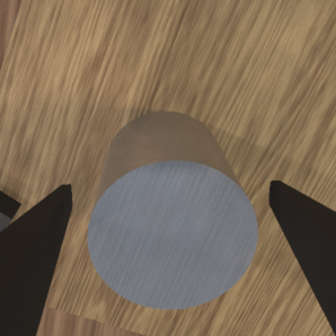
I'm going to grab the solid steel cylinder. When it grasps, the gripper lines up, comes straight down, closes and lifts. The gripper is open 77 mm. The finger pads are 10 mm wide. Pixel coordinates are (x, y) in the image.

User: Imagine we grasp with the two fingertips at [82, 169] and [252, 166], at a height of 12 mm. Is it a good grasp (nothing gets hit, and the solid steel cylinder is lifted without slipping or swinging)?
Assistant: Yes.
